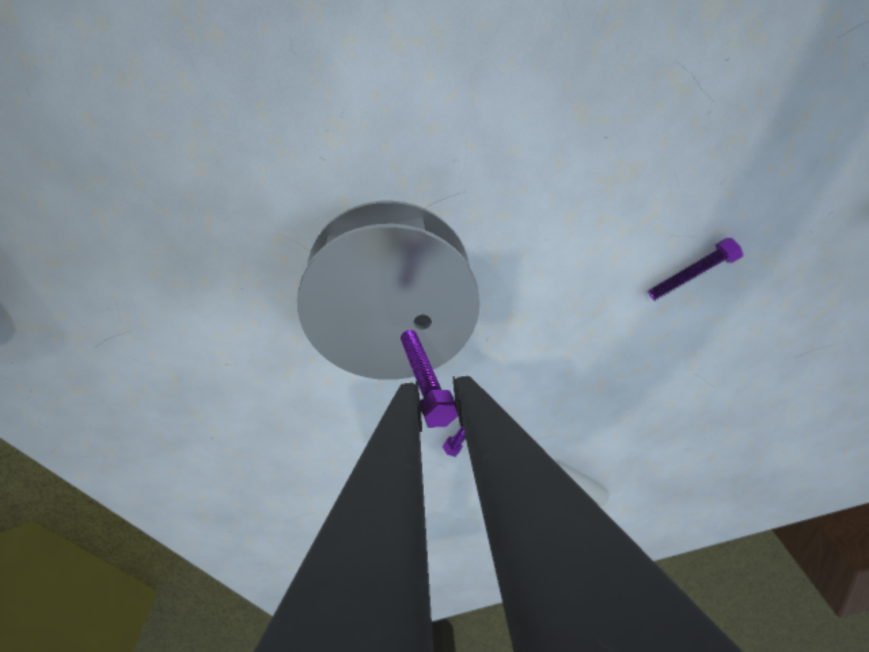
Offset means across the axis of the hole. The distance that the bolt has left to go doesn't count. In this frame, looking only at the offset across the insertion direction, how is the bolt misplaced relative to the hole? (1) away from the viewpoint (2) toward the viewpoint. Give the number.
2
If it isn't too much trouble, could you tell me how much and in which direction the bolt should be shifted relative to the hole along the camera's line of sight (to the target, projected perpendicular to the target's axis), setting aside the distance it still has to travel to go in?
9.6 mm away from the camera
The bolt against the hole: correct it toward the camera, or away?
away
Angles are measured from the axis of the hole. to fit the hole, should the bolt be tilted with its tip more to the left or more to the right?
right
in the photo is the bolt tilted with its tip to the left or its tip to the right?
left
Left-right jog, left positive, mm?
-7.3 mm
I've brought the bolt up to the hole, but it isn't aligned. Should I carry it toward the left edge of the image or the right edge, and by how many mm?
The right edge, 7.3 mm
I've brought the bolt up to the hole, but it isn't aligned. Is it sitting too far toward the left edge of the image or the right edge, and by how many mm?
The left edge, 7.3 mm
